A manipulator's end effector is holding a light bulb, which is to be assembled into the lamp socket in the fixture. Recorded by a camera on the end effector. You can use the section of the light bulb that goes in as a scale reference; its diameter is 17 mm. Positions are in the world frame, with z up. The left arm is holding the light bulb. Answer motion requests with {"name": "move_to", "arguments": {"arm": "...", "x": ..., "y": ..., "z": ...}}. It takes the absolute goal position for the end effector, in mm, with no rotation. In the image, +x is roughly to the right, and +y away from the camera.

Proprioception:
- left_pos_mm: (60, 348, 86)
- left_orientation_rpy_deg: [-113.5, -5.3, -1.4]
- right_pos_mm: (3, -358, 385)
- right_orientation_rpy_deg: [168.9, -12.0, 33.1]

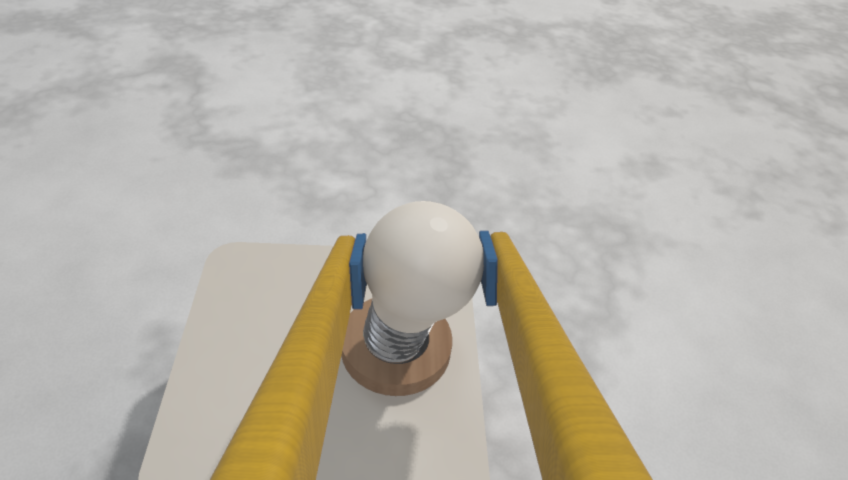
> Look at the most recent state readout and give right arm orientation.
[168.9, -12.0, 33.1]
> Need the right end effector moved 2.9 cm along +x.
{"name": "move_to", "arguments": {"arm": "right", "x": 32, "y": -358, "z": 385}}
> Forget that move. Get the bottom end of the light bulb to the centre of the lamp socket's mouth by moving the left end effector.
{"name": "move_to", "arguments": {"arm": "left", "x": 61, "y": 352, "z": 81}}
